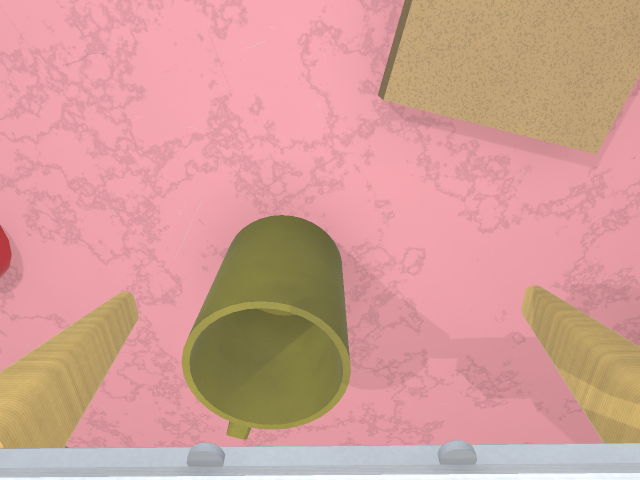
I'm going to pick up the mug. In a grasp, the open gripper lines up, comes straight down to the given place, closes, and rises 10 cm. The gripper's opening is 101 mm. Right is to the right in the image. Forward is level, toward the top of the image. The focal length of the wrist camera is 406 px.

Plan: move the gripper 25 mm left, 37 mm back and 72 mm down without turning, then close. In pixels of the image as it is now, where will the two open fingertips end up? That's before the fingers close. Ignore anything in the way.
[161, 279] and [380, 276]

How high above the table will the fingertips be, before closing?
77 mm

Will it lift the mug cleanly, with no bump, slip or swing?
No

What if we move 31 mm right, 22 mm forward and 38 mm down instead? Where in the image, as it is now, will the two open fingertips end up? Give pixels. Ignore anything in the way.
[267, 181] and [583, 174]

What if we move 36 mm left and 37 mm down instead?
[77, 242] and [370, 237]

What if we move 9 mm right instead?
[171, 305] and [559, 299]

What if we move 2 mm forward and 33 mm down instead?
[176, 241] and [480, 236]

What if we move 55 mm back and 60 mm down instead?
[215, 328] and [438, 324]

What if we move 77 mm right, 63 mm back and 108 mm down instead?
[371, 287] and [550, 284]

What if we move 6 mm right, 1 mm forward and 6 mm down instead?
[166, 288] and [538, 282]
